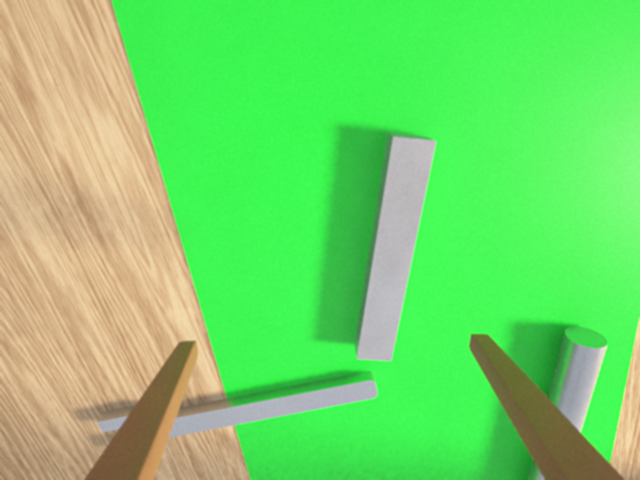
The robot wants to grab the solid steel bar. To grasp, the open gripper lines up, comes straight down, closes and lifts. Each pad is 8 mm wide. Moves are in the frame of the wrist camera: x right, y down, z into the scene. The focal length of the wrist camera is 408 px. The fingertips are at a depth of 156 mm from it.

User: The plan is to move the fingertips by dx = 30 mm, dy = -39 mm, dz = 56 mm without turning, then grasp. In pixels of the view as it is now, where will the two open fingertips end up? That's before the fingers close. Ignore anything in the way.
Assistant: (288, 242) and (488, 238)

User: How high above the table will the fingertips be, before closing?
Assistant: 7 mm

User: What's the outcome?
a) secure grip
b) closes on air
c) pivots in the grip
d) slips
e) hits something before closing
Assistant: a
